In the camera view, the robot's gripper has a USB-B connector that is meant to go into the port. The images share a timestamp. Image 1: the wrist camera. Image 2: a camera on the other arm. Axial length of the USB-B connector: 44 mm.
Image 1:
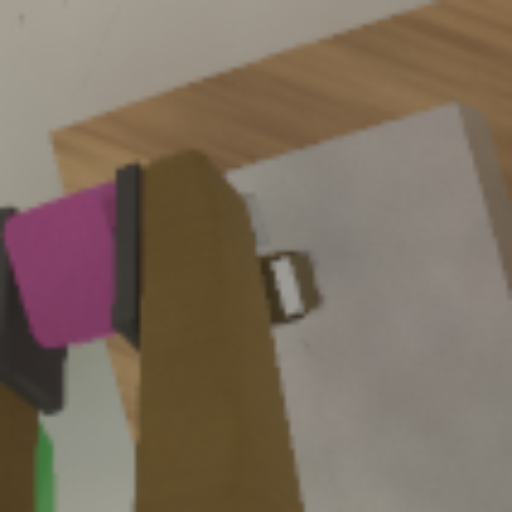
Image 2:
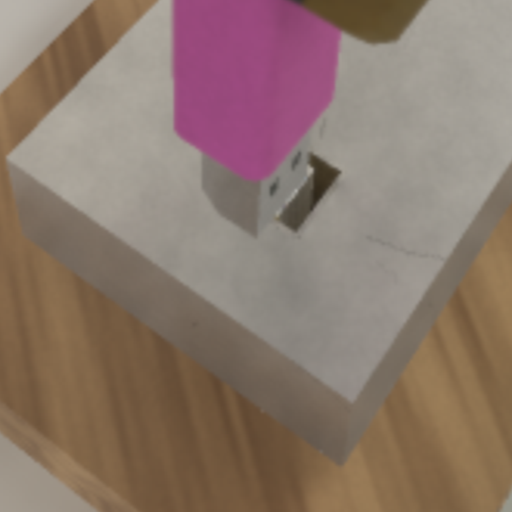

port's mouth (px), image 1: (285,286)
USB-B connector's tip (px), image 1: (233,227)
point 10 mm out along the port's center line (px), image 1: (256,292)
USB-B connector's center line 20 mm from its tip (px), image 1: (170,244)
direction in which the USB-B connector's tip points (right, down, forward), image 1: [0.32, -0.20, 0.92]
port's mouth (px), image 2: (288,182)
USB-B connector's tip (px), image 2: (250,188)
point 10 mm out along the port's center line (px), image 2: (291,130)
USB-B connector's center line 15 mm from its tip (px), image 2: (255,91)
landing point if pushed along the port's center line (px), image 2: (248,240)
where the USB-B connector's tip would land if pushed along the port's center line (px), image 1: (264,225)

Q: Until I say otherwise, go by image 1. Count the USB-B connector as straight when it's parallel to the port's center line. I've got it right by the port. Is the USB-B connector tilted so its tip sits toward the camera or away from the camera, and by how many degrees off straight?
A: Tip away from the camera, 2°

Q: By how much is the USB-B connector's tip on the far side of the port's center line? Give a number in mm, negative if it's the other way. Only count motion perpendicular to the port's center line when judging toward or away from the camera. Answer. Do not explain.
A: 2

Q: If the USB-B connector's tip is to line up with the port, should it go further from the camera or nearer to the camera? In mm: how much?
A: 2 mm nearer

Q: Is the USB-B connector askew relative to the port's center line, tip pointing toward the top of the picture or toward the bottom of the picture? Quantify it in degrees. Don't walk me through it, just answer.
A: 4° up

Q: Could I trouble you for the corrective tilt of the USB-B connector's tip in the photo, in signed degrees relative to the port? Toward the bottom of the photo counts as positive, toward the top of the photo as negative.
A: +4°

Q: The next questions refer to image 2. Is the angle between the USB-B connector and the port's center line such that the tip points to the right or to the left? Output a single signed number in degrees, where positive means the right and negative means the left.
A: -1

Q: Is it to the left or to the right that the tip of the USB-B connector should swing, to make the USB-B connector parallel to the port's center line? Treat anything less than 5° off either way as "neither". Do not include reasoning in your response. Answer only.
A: neither

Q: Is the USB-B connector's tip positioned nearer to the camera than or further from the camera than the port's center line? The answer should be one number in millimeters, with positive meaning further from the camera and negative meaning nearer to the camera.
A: -6

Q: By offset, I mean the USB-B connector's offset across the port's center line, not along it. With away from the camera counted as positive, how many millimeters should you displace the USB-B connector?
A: 6 mm

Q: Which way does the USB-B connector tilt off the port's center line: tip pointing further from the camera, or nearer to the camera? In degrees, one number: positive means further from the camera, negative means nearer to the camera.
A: -4

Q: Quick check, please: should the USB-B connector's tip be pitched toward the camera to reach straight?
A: No
